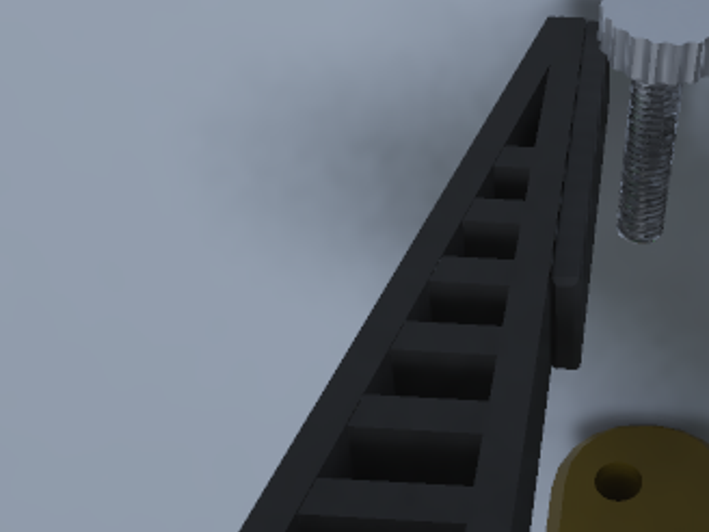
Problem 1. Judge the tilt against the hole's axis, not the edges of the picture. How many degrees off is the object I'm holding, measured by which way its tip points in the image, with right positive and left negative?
-3°
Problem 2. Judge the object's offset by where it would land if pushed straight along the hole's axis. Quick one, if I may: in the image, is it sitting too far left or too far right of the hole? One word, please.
right
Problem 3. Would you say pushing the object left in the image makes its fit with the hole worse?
No
